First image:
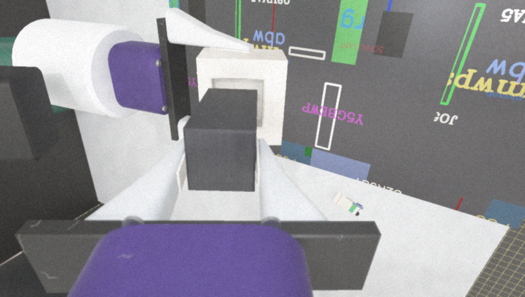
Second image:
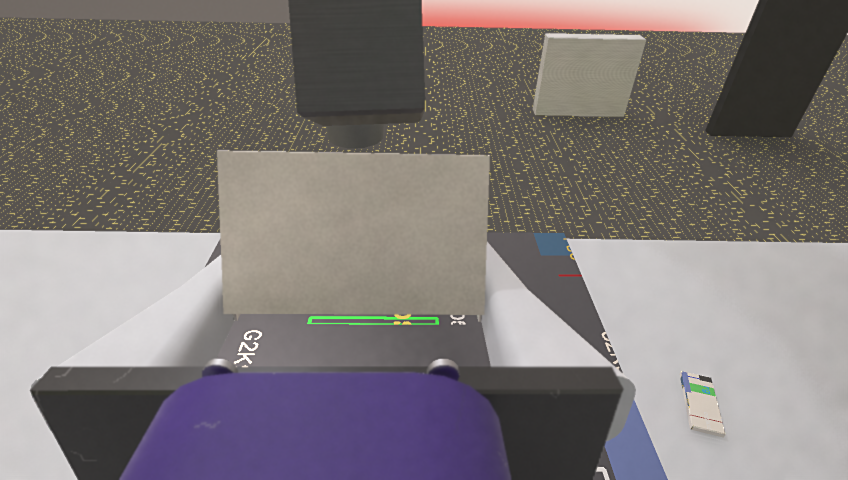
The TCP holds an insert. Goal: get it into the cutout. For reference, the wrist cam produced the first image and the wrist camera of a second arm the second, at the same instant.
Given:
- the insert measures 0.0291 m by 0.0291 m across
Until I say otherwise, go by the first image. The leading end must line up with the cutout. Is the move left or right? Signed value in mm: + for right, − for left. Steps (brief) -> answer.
Leading end at (233, 111), cutout at (237, 104)
Gap along the axis ≈ 9.4 mm
Pushed straight in, it lands at (234, 106)
Its miss has a component of 3.5 px left
Scale that way ≈ 1.56 px/mm
Offset = 3.5 / 1.56 = 2.2 mm
Final answer: 2.2

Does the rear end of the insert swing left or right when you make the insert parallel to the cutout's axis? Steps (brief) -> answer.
Leading end at (233, 111)
50 mm back along its center line: (224, 146)
If it were straight, that would be at (227, 151)
The difference has a component of 3.9 px left
At about 2.17 px/mm, that's 3.9 / 2.17 = 1.8 mm
Its rear end leans asin(1.8 / 50) = 2° that way, so its leading end points right
Final answer: Right

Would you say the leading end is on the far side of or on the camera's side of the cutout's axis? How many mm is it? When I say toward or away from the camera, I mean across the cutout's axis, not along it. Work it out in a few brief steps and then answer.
The first image: leading end at (233, 111), cutout at (237, 104)
The second image: leading end at (367, 120), cutout at (363, 157)
Let g be the gap along the axis, d the offset away from the first image's camera, and s the offset to the right in the first image
s ≈ -2.3 mm
In the first image it looks 4.6 mm out along the axis: 0.35 g + 0.94 d + 0.02 s = 4.6
In the second image it looks 9.5 mm out along the axis: 1.0 g + 0.01 d - 0.04 s = 9.5
Solving: g = 9.4 mm, d = 1.4 mm
Final answer: 1.4 mm to the far side

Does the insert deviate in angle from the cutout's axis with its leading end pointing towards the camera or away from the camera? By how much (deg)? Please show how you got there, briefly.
If it were straight, the insert would be seen about 22° from end-on
It's seen about 19° from end-on
Its rear end leans 22 - 19 = 3° towards the camera, so its leading end points away from the camera
Final answer: 3 deg away
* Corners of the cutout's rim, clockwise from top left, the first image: (211, 79), (263, 80), (262, 127), (213, 126)
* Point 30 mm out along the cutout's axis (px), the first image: (235, 123)
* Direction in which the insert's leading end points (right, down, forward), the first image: [-0.01, -0.43, 0.90]
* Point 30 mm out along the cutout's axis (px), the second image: (363, 39)
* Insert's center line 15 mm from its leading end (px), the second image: (363, 59)
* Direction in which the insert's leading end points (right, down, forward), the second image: [0.04, 0.99, 0.16]
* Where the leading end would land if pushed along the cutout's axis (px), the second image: (367, 157)

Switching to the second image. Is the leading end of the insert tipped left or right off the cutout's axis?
Right

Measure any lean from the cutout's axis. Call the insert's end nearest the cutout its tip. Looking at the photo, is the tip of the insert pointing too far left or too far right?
It's pointing too far right.
